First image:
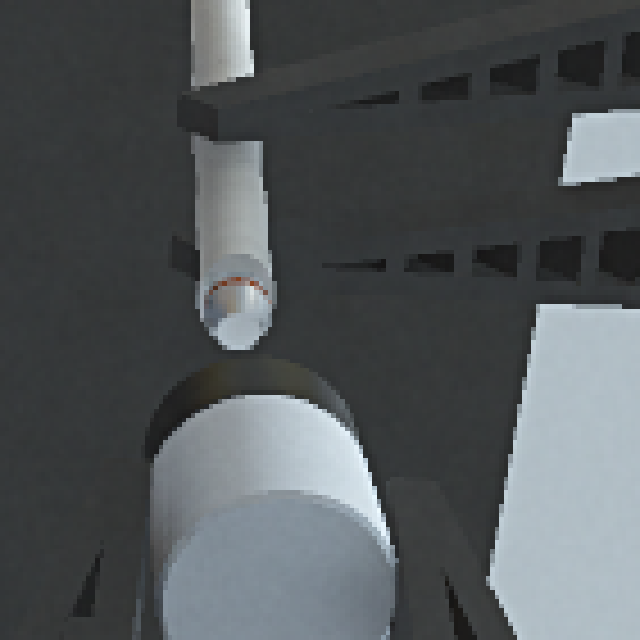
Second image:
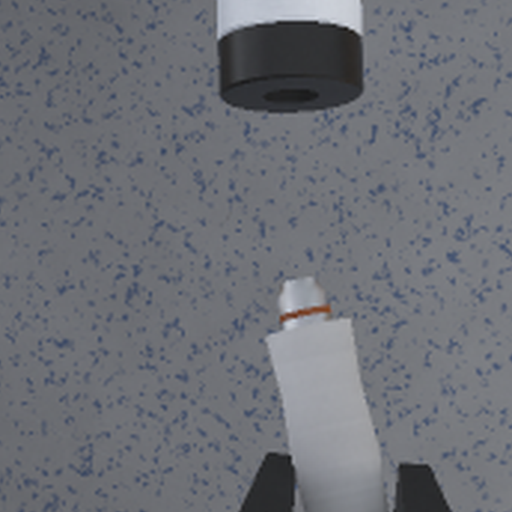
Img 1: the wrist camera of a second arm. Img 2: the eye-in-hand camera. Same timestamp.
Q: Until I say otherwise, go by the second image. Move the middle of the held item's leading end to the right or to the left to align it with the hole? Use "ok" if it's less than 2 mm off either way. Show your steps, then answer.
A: Tip at (298, 281), hole at (291, 96)
Gap along the axis ≈ 24.7 mm
Pushed straight in, it lands at (292, 93)
Its miss has a component of 0.6 px to the right
Scale that way ≈ 7.61 px/mm
Offset = 0.6 / 7.61 = 0.1 mm
Answer: ok

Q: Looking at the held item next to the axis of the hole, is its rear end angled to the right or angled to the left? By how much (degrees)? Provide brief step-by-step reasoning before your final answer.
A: Tip at (298, 281)
20 mm back along its center line: (330, 434)
If it were straight, that would be at (303, 437)
The difference has a component of 27.7 px to the right
At about 7.89 px/mm, that's 27.7 / 7.89 = 3.5 mm
Its rear end leans asin(3.5 / 20) = 10° that way, so its tip points to the left
Answer: right, 10 deg

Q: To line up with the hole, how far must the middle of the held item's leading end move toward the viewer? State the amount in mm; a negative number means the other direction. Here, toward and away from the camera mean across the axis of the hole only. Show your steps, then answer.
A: The second image: tip at (298, 281), hole at (291, 96)
The first image: tip at (238, 332), hole at (249, 450)
Let g be the gap along the axis, d the offset away from the second image's camera, and s the offset to the right in the second image
s ≈ 0.1 mm
In the second image it looks 23.6 mm out along the axis: 0.97 g + 0.25 d = 23.6
In the first image it looks 1.2 mm across the axis (right is positive): -0.97 d + 0.24 s = 1.2
Solving: g = 24.6 mm, d = -1.2 mm
Answer: -1.2

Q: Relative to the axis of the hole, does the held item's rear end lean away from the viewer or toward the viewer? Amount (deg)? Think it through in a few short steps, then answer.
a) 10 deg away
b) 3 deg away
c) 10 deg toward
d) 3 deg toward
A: If it were straight, the held item would be seen about 85° from end-on
It's seen about 82° from end-on
Its rear end leans 85 - 82 = 3° toward the viewer, so its tip points away from the viewer
Answer: d
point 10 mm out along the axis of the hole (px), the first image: (239, 398)
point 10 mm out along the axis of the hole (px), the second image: (294, 171)
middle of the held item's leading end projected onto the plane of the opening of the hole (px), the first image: (263, 449)

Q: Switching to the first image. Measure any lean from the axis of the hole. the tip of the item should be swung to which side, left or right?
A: right

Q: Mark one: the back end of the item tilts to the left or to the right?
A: right
